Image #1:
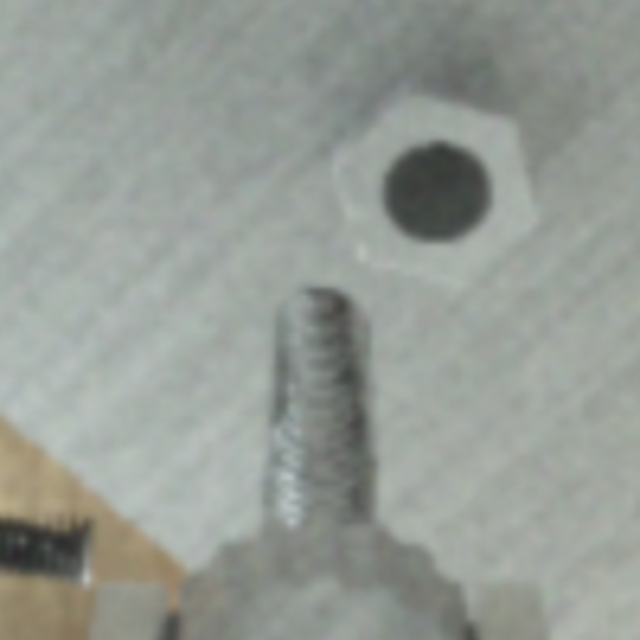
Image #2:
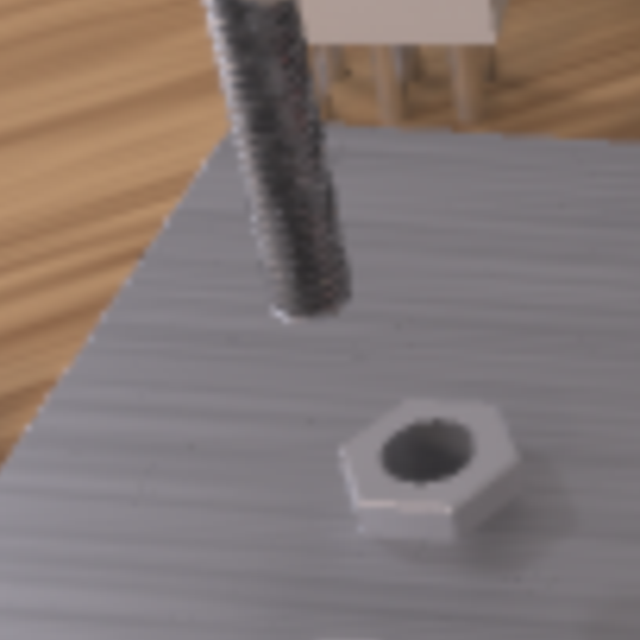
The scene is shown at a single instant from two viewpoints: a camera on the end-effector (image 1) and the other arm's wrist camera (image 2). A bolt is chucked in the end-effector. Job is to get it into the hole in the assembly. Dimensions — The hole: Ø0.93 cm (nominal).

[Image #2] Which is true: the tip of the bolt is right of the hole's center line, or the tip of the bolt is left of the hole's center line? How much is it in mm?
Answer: left, 8 mm
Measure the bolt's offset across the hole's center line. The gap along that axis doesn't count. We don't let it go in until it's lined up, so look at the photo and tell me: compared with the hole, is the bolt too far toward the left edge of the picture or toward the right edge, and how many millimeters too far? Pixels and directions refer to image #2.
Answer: Toward the left edge, 8 mm
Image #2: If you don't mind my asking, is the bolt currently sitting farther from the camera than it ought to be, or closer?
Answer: farther
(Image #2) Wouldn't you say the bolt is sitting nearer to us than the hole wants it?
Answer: No
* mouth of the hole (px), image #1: (437, 193)
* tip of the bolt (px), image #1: (320, 329)
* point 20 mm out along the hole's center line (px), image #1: (450, 300)
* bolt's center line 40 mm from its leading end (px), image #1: (320, 625)
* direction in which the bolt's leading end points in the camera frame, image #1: [0.00, -0.37, 0.93]
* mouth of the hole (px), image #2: (428, 450)
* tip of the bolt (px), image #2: (311, 299)
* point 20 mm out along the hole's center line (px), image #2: (400, 284)
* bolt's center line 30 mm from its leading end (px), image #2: (256, 24)
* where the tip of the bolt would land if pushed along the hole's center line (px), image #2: (335, 420)
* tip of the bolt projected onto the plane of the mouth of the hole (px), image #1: (320, 248)
